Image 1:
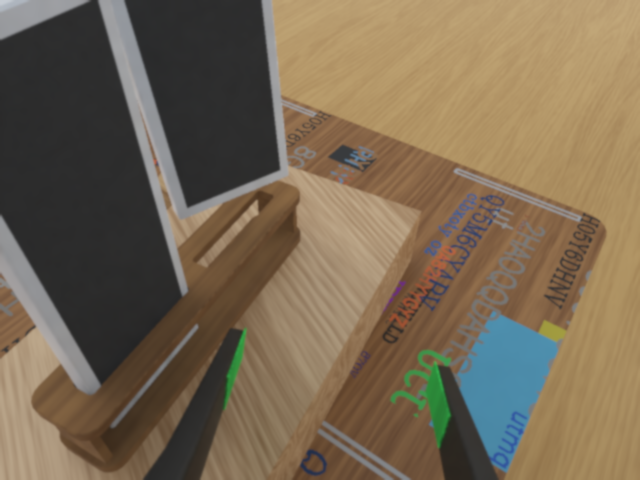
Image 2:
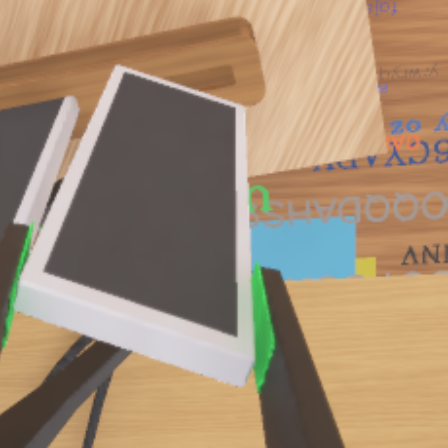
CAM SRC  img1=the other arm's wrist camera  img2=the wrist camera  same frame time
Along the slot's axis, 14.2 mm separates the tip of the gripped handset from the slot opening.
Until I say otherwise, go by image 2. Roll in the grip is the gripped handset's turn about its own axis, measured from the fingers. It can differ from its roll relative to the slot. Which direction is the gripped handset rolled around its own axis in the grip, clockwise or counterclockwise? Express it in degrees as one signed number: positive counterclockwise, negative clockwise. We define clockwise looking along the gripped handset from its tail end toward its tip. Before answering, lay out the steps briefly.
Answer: Across its tip, its midline runs from (114, 73) to (240, 114)
Square in the fingers, that would run from (113, 80) to (242, 108)
So it's rolled about 6° clockwise
So: -6
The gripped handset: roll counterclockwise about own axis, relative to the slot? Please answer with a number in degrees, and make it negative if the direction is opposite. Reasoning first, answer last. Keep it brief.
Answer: Across its tip, its midline runs from (114, 73) to (240, 114)
Matched to the slot, that would run from (114, 105) to (242, 82)
So it's rolled about 30° clockwise
So: -30
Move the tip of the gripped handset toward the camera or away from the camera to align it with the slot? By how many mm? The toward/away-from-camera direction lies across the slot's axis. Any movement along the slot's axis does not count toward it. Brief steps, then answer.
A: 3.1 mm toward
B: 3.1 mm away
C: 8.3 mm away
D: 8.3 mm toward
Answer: Image 2: tip at (177, 94), slot at (169, 87)
Image 1: tip at (233, 192), slot at (235, 226)
Let g be the gap along the axis, d the offset away from image 2's camera, and s the offset to the right in image 2
s ≈ 3.1 mm
In image 2 it looks 2.2 mm out along the axis: 0.36 g + 0.93 d - 0.01 s = 2.2
In image 1 it looks 13.3 mm out along the axis: 0.73 g - 0.57 d + 0.39 s = 13.3
Solving: g = 14.2 mm, d = -3.1 mm
So: B
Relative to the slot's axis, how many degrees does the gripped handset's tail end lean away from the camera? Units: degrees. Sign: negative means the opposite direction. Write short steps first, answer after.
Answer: If it were straight, the gripped handset would be seen about 22° from end-on
It's seen about 21° from end-on
Its tail end leans 22 - 21 = 1° toward the camera, so its tip points away from the camera
So: -1
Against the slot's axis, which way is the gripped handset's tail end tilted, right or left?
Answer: Left
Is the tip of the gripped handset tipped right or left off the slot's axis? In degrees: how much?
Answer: Right, 3°
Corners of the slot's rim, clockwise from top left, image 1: (258, 189), (275, 195), (208, 268), (190, 260)
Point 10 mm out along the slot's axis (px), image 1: (233, 208)
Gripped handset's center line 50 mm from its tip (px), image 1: (209, 78)
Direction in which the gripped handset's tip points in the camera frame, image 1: [0.03, 0.68, 0.73]
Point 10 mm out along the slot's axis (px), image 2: (168, 97)
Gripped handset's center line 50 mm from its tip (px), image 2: (165, 153)
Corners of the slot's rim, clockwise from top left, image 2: (103, 89), (231, 64), (236, 85), (108, 109)
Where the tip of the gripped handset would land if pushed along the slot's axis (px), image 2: (177, 80)
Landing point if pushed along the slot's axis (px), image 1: (236, 218)
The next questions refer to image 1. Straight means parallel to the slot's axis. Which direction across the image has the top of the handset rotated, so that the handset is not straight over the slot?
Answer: Left
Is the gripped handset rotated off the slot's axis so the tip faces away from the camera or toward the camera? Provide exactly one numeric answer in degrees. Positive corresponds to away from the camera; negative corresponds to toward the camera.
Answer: 1
